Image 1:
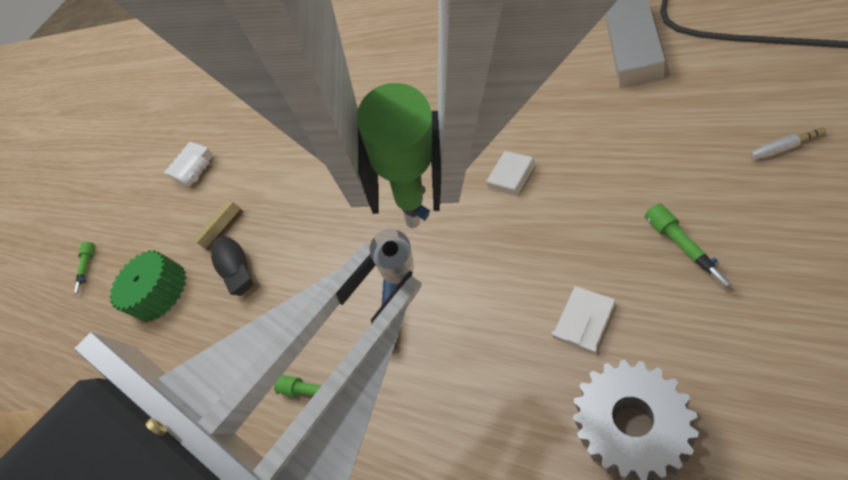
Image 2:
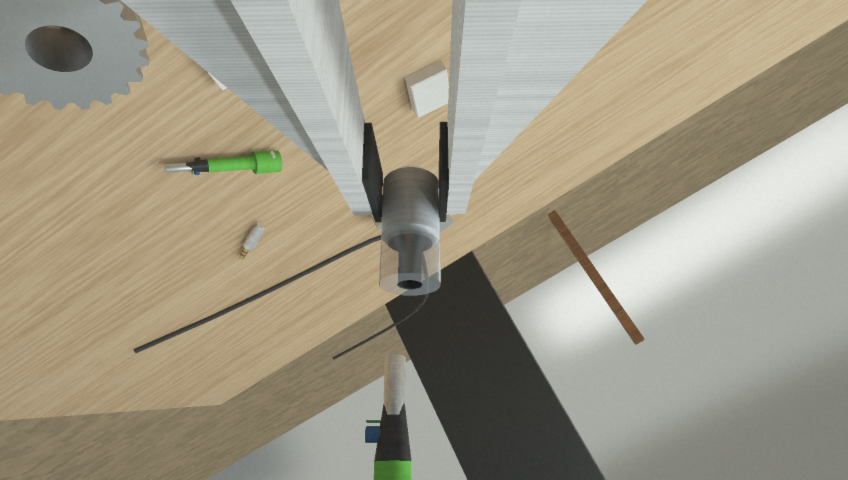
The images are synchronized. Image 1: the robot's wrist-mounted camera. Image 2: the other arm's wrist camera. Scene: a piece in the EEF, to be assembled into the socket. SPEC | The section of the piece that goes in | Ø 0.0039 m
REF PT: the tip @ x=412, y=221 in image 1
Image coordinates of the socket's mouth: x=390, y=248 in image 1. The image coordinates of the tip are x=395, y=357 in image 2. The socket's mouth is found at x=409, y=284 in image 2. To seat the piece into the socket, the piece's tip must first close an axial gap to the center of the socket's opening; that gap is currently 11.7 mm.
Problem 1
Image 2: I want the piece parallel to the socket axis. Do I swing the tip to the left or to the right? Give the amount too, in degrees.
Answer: 0 degrees

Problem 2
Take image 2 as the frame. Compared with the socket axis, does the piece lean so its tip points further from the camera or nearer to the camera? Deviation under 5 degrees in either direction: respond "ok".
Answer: ok

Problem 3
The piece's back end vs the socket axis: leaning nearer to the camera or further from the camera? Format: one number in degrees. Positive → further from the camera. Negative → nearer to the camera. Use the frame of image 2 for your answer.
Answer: -1

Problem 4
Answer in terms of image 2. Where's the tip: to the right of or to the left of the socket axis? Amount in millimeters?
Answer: Left, 2.5 mm

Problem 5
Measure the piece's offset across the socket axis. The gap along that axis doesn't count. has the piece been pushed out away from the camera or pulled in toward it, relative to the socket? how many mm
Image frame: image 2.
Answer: pushed out away from the camera, 7.5 mm

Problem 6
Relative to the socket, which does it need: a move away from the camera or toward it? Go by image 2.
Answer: toward
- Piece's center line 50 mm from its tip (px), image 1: x=395, y=123
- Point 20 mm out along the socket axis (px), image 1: x=382, y=227
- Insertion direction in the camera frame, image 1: [0.02, 0.27, 0.96]
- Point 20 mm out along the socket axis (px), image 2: x=408, y=396
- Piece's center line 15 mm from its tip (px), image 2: x=393, y=443
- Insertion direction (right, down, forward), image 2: [0.00, -0.89, 0.45]
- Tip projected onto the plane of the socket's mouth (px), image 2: x=396, y=298
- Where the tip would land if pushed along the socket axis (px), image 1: x=414, y=234
